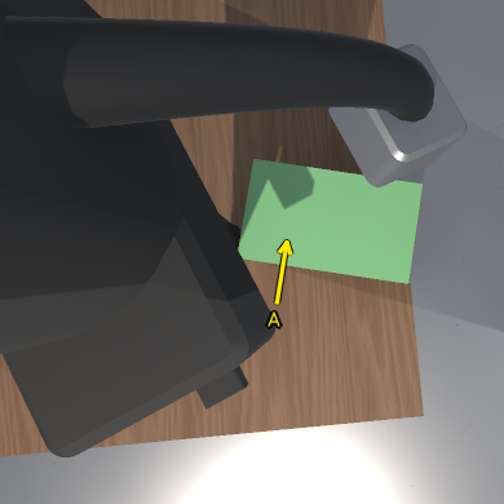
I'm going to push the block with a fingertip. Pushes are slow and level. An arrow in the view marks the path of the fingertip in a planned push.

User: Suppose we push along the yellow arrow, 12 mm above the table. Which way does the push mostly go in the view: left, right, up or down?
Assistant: up

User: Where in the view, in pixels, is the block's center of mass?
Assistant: [333, 226]

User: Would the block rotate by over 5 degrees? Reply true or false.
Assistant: true
